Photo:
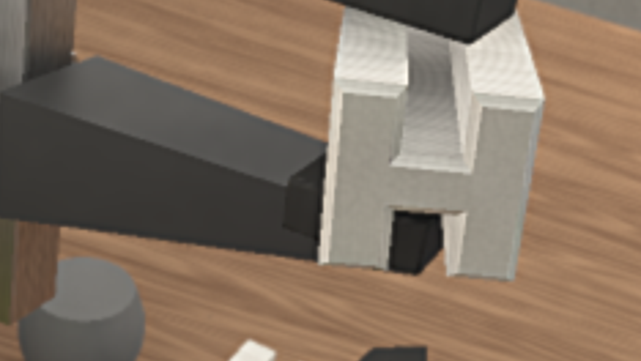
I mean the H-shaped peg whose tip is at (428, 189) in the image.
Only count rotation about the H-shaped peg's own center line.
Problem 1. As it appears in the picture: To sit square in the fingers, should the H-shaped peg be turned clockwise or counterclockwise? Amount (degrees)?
Clockwise, 5 degrees
